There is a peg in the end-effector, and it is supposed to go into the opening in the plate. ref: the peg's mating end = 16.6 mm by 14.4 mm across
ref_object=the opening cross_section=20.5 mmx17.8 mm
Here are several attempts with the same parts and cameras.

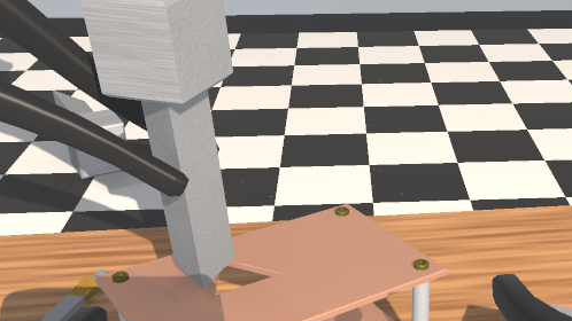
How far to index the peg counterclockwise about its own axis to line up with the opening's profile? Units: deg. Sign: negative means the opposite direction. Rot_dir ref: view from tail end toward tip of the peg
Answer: -33.7

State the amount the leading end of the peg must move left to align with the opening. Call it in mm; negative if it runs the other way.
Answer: -9

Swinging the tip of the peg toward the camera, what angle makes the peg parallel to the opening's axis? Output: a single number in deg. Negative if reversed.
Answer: +2.0

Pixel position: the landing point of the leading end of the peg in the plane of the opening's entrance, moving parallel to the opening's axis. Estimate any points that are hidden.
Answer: [205, 276]

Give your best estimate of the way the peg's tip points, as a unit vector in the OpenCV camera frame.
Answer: [0.03, 0.83, 0.55]

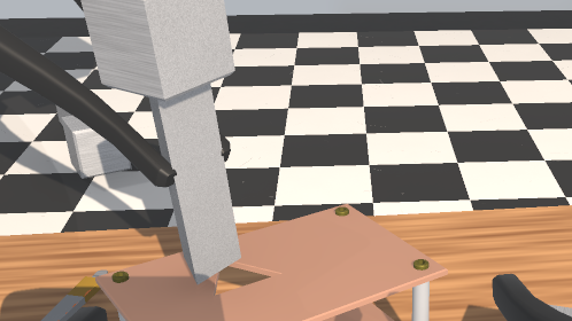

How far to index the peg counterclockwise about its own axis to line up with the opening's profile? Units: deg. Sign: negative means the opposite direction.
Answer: -19.1

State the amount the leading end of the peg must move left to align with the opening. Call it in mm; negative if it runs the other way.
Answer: -8

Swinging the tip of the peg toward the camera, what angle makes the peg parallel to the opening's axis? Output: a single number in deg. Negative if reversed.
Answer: +1.2

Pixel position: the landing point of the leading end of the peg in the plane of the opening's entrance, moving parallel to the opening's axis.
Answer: [209, 277]

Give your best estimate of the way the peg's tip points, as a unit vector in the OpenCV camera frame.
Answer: [0.05, 0.84, 0.54]

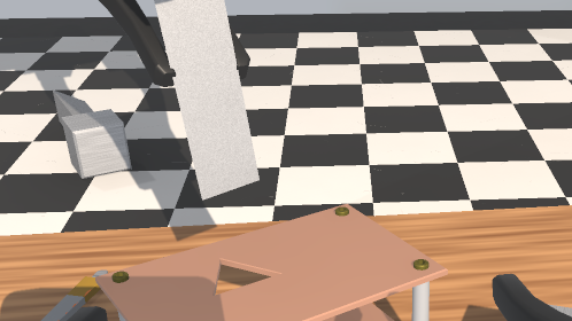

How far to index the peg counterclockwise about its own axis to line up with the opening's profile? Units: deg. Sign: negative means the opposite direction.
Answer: 0.0

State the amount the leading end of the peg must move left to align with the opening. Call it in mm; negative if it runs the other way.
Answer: -1

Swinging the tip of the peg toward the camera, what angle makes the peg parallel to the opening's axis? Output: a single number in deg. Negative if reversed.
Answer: +0.9

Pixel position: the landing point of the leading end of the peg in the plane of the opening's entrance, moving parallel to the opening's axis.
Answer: [234, 270]

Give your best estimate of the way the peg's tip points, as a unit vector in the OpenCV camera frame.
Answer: [0.08, 0.83, 0.55]

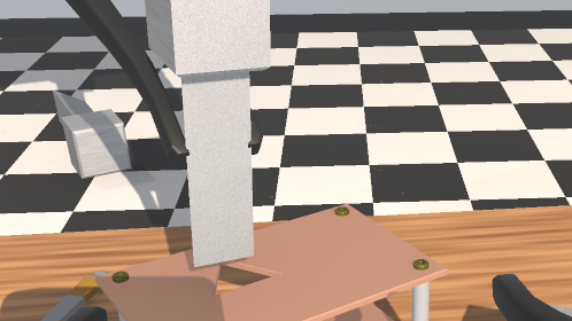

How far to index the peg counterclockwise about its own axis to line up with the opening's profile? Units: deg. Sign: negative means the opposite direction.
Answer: +5.9

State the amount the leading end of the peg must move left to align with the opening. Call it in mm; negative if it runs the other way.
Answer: -5

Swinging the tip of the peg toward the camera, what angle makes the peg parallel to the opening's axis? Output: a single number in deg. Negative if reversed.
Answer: +1.2

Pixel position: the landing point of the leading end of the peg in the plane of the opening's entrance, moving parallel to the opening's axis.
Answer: [222, 280]

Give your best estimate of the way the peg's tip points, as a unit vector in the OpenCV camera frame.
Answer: [-0.07, 0.85, 0.52]

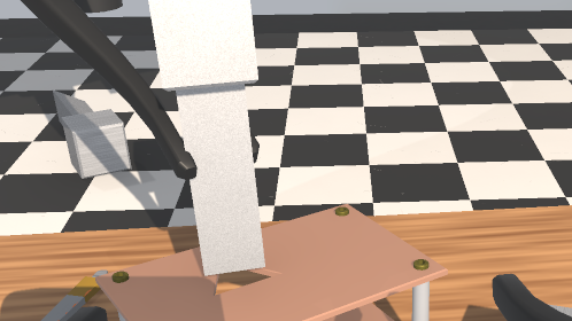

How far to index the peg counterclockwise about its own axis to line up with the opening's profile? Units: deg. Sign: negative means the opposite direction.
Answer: +19.4

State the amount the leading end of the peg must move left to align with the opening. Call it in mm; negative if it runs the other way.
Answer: -1

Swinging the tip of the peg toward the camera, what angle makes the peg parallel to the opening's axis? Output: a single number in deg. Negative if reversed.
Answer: -1.9

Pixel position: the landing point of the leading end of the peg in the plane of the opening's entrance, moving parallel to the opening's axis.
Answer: [234, 272]

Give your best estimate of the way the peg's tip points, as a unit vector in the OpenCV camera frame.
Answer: [0.02, 0.87, 0.49]

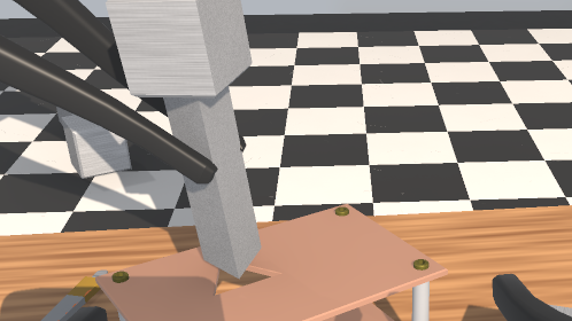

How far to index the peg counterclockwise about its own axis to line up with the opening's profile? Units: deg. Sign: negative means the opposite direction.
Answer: -40.9

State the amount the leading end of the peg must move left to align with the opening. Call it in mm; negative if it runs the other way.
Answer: -1

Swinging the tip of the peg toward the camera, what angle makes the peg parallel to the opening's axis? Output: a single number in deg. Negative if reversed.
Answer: +1.7

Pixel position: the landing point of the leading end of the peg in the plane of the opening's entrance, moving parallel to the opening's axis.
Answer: [235, 268]

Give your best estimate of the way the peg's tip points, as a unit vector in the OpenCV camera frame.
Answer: [0.08, 0.83, 0.56]

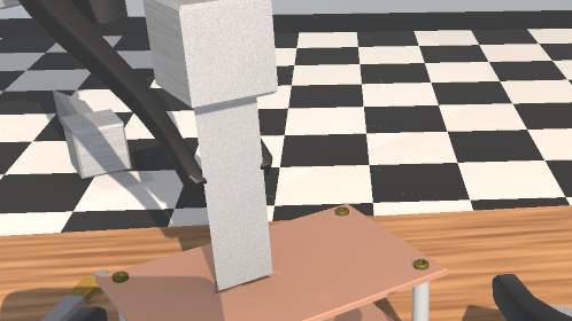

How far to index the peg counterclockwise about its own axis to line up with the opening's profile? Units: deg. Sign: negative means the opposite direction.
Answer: 0.0

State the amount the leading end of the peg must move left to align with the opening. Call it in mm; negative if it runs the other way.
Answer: 0

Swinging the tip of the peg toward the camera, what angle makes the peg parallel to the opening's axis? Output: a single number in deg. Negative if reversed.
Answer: 0.0

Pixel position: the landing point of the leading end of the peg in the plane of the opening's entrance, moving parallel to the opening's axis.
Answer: [238, 275]

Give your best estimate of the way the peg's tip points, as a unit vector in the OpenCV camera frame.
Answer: [0.00, 0.86, 0.52]

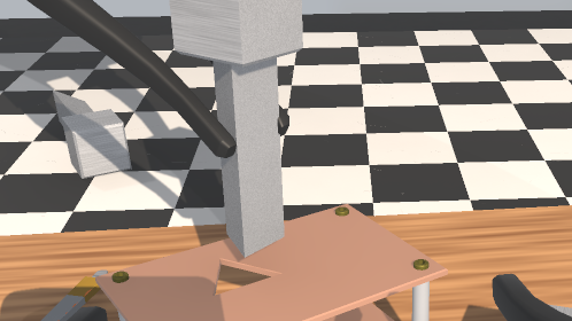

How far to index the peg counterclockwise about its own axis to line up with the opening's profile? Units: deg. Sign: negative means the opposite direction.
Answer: -21.6

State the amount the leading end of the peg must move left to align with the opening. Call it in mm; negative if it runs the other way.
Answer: +5

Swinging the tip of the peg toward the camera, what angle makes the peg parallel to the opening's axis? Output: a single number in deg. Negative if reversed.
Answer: -1.9

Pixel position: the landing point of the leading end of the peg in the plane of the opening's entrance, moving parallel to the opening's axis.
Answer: [254, 266]

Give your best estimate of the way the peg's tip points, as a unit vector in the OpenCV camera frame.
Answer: [-0.03, 0.88, 0.48]
